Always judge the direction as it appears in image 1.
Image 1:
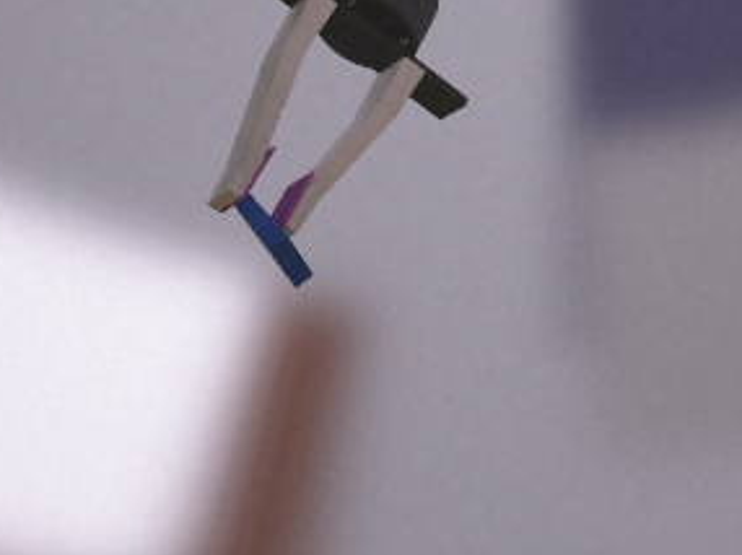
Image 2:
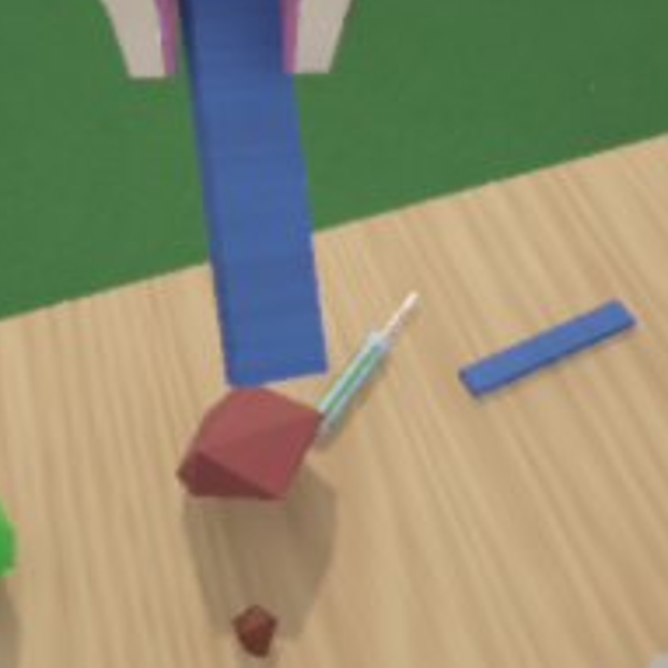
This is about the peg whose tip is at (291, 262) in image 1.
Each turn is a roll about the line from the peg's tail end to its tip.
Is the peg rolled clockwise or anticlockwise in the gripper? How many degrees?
clockwise, 21°
